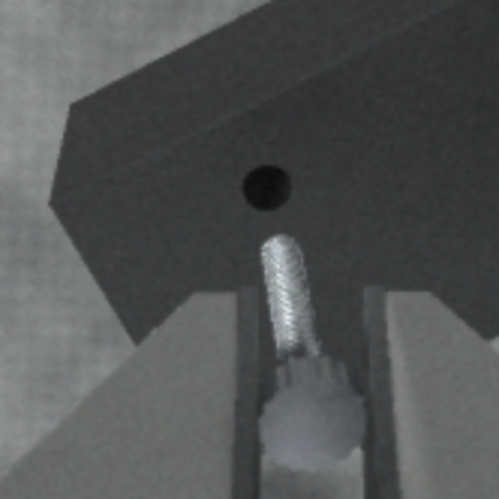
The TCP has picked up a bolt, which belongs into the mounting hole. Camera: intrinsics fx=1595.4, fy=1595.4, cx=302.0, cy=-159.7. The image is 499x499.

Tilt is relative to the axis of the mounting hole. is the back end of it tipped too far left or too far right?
right
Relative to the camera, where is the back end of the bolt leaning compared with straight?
Away from the camera
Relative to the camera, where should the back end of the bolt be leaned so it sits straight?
Toward the camera
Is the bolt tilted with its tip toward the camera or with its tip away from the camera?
It's tilted 7° with its tip toward the camera.
